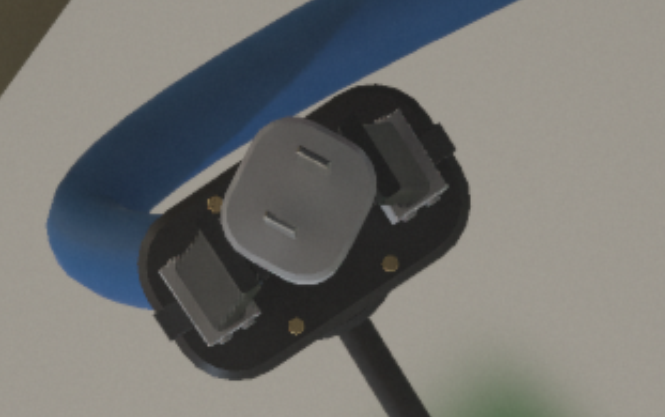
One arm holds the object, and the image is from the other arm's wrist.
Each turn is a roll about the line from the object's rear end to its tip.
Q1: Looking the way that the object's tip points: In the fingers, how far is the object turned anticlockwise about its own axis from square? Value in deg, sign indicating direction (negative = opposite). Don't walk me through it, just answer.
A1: -29
